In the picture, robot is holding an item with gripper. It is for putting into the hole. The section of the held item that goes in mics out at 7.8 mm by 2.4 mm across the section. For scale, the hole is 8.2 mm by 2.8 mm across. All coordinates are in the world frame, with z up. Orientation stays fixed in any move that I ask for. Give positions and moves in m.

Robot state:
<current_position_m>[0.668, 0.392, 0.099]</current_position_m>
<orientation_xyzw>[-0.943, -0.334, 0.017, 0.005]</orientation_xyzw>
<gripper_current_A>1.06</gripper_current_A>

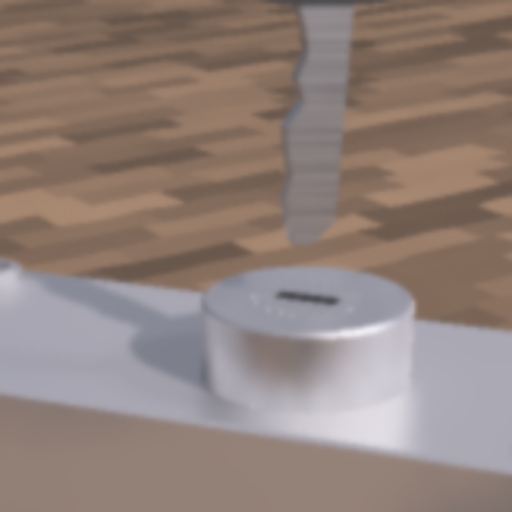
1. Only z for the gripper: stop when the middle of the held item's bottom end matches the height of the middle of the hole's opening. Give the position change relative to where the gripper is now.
[0.000, 0.000, -0.008]
